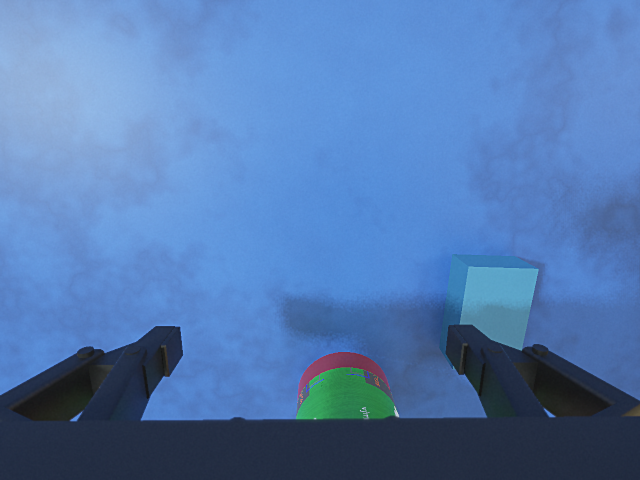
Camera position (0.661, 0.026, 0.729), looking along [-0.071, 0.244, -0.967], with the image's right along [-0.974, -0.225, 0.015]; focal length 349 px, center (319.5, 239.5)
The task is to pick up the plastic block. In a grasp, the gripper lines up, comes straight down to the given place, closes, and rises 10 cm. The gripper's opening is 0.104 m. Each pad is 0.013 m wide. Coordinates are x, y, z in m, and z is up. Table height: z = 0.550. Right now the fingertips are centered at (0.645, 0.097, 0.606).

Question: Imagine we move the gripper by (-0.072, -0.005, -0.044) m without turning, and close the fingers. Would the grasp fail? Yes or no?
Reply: No
